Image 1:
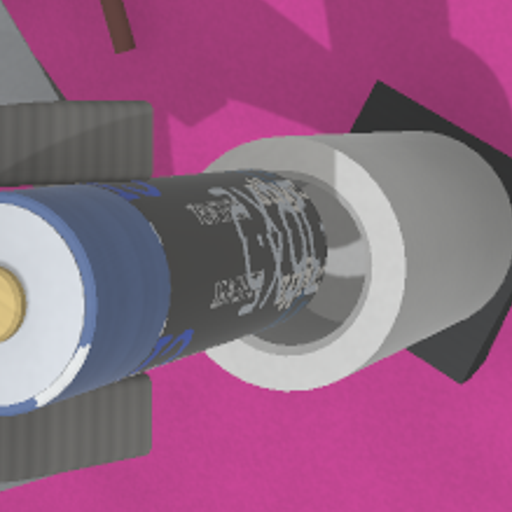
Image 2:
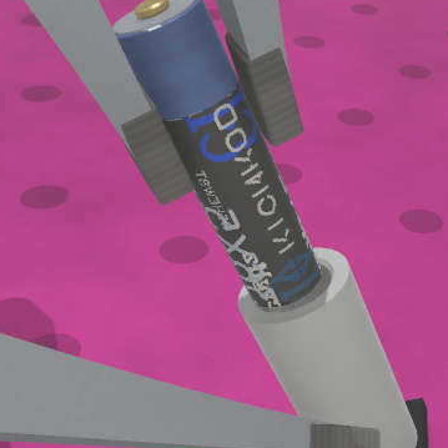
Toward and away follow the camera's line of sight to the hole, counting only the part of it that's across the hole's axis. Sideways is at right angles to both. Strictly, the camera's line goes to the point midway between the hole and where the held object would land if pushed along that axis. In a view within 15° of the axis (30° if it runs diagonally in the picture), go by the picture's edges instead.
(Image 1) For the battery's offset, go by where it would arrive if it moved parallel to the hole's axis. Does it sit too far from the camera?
Yes.

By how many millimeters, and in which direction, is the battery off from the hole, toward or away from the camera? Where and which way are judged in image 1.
2 mm away from the camera

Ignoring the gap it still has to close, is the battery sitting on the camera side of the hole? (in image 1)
No

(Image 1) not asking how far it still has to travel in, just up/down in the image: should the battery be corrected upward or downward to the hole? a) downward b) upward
a

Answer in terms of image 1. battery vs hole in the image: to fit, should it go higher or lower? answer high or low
low

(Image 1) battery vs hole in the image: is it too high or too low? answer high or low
high
